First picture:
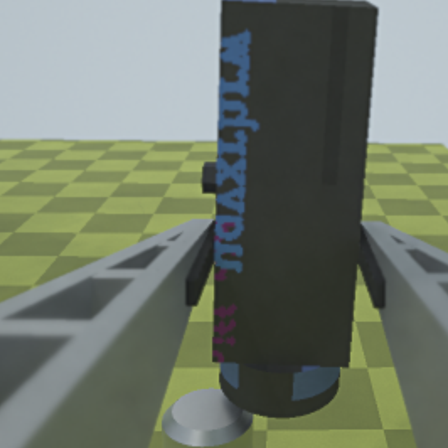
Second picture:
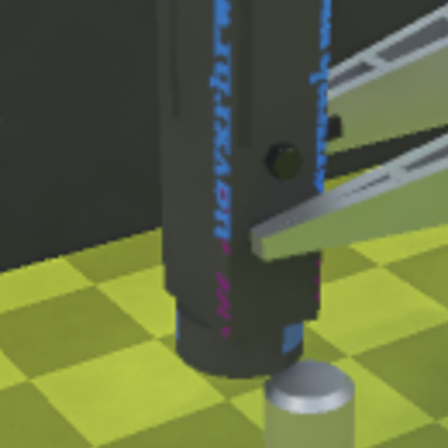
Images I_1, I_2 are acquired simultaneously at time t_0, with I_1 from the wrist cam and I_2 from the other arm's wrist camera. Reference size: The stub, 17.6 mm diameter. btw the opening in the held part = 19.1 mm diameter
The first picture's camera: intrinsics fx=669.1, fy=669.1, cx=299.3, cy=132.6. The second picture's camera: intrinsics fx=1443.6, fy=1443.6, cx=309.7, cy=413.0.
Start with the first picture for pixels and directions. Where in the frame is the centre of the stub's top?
(208, 408)

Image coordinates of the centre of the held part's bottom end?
(279, 379)

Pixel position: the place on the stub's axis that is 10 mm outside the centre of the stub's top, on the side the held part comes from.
(207, 361)

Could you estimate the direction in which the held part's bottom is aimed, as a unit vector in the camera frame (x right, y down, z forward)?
[-0.05, 0.97, 0.25]

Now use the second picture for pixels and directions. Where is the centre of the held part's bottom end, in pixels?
(239, 349)

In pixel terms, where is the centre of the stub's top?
(309, 379)

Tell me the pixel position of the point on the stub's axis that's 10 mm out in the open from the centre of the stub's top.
(308, 333)

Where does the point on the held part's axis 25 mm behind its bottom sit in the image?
(240, 229)

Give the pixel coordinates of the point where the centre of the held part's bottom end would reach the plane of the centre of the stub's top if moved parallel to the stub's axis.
(240, 358)

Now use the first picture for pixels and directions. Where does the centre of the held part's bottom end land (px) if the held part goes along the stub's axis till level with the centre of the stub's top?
(279, 388)

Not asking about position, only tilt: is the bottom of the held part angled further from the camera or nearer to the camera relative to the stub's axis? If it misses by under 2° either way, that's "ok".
Further

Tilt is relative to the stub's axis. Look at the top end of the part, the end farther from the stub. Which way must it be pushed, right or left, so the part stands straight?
Left

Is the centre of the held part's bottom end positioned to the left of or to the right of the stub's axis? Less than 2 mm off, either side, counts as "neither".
Right

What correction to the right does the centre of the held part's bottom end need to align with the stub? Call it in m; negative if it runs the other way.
-0.0141

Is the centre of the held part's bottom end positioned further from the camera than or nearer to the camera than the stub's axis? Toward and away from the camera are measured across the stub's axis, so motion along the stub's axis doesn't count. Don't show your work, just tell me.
Further

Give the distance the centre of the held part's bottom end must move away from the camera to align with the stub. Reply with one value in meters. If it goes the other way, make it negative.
-0.0063
